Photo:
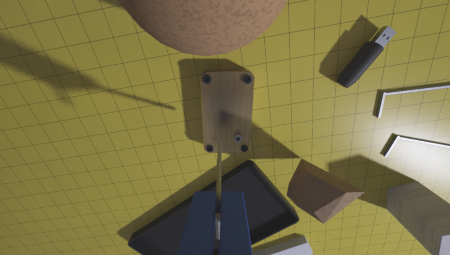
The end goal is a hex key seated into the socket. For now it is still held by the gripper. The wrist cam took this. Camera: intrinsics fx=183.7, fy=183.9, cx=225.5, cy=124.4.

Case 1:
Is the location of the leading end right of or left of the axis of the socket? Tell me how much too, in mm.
14.3 mm left
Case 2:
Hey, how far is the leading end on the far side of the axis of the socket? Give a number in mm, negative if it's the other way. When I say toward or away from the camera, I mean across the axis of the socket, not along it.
-3.7
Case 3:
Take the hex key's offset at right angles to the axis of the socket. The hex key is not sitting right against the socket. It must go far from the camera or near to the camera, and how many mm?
Far from the camera, by 3.7 mm.
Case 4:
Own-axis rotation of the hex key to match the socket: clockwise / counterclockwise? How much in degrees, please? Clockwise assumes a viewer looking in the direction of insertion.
Hard to tell from this view: probably between 40 deg clockwise and 25 deg counterclockwise. I'd look again from closer, or from another side.
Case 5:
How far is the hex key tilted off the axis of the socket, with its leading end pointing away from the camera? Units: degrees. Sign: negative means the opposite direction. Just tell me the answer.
-12
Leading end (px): [219, 141]
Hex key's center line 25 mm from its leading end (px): [219, 166]
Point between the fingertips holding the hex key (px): [218, 197]
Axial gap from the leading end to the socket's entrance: 9.2 mm
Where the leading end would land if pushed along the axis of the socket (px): [220, 135]
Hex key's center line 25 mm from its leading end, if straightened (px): [218, 160]
